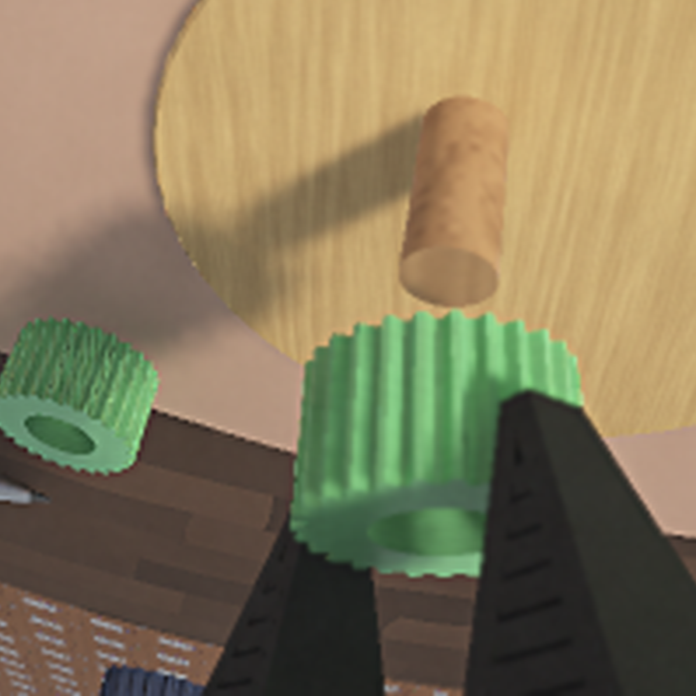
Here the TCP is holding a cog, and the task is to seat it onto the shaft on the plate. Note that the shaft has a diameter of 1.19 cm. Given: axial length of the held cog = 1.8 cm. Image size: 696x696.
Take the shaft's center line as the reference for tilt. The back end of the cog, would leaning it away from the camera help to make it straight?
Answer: No
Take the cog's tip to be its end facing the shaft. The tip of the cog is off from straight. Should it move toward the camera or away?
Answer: away
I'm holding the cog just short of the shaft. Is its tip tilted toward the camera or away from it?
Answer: Toward the camera.
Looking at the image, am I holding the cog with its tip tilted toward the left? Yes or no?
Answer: Yes
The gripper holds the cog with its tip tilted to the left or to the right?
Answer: The tip is tilted to the left.
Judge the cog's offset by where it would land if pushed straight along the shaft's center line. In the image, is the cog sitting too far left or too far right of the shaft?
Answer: Right
